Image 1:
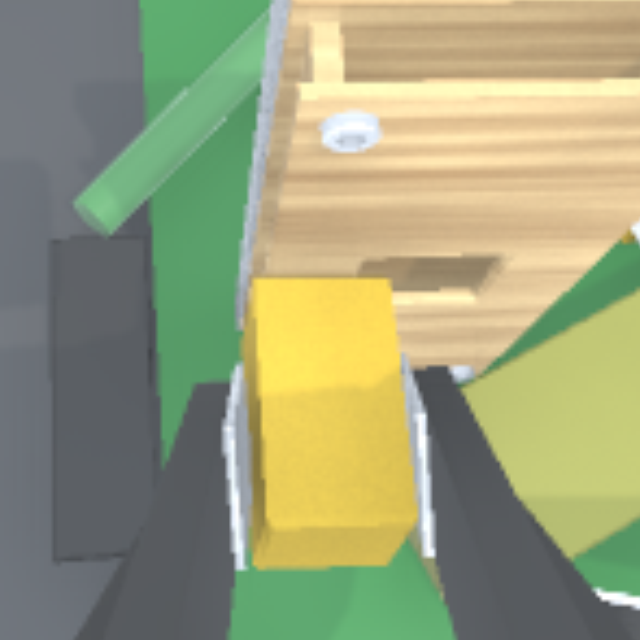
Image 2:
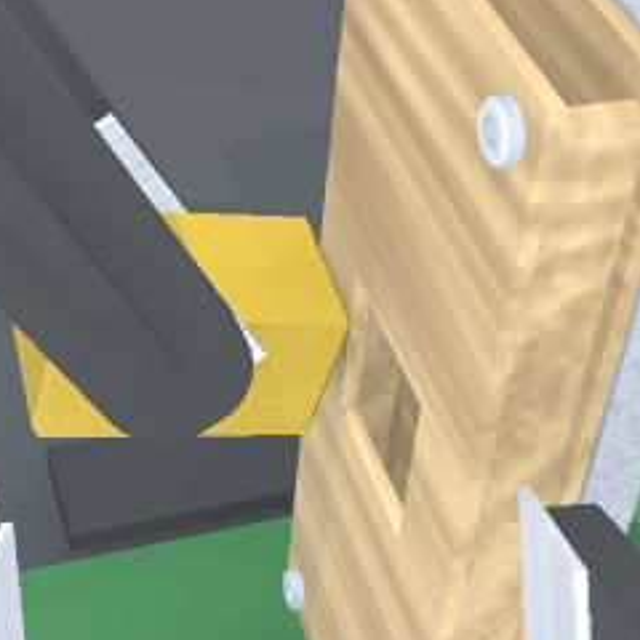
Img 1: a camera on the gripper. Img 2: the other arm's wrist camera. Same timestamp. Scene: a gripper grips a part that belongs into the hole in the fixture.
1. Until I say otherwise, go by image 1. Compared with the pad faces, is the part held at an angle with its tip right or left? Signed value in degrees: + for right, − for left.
-1
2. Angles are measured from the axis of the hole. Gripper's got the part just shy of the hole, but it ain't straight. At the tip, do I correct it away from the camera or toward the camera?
Toward
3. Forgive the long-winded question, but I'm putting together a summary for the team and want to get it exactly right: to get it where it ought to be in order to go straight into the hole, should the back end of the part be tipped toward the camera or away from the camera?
Away
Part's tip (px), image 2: [311, 325]
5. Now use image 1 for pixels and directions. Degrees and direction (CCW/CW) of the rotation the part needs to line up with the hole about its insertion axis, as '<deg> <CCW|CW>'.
3 CCW
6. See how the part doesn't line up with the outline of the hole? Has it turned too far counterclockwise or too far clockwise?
clockwise
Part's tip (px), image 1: [312, 306]
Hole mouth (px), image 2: [377, 407]
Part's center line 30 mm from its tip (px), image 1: [330, 515]
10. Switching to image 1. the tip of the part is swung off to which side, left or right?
left
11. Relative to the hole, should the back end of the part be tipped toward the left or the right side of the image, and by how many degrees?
Toward the left side, 2 degrees
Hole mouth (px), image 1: [423, 281]
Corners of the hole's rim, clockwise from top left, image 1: [366, 260], [509, 256], [474, 300], [346, 304]
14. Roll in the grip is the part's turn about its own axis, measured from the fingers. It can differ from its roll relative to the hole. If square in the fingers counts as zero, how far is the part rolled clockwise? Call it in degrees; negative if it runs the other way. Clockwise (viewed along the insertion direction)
10
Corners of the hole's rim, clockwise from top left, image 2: [357, 285], [417, 406], [396, 529], [342, 407]
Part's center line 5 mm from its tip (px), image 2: [272, 325]
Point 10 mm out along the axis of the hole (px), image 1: [431, 349]
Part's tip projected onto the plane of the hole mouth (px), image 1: [310, 288]
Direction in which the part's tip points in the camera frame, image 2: [0.94, 0.02, 0.33]
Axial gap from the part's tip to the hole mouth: 2.7 mm
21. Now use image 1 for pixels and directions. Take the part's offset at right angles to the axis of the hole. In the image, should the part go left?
No
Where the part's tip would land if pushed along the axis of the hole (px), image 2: [332, 322]
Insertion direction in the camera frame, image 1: [-0.06, -0.92, 0.38]
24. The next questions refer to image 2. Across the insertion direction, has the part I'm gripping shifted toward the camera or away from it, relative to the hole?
It has shifted away from the camera.
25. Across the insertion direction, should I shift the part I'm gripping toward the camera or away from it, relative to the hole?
I should shift it toward the camera.
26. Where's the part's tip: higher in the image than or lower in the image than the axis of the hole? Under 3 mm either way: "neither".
Higher
